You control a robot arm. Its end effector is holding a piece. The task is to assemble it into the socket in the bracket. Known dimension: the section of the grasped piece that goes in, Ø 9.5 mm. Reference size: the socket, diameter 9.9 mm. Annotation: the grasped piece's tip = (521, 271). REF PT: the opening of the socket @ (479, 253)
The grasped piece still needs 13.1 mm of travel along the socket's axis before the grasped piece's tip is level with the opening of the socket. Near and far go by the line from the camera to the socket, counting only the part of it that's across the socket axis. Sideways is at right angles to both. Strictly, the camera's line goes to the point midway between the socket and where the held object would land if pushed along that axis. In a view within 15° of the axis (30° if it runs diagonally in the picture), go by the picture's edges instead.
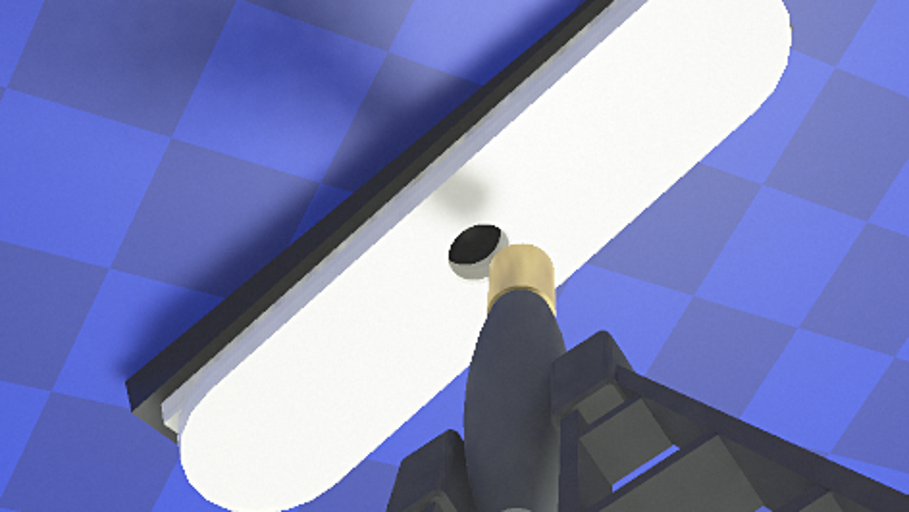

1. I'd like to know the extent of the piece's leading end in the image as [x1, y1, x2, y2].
[490, 243, 553, 298]
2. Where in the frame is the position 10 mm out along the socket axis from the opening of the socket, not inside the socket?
(499, 289)
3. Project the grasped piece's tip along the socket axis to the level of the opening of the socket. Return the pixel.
(494, 225)
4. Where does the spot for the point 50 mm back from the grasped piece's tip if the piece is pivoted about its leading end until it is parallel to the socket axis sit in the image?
(664, 510)
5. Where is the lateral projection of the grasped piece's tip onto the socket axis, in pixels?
(506, 301)
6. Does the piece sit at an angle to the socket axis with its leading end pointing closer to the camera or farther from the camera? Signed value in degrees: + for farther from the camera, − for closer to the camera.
13.1
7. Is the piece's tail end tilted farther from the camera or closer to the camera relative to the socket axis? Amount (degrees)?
Closer, 13.1°
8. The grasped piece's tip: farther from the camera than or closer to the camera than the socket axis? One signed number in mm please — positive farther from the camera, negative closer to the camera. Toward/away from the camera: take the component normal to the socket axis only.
-3.3
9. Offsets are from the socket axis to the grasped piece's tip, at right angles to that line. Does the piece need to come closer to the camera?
No.
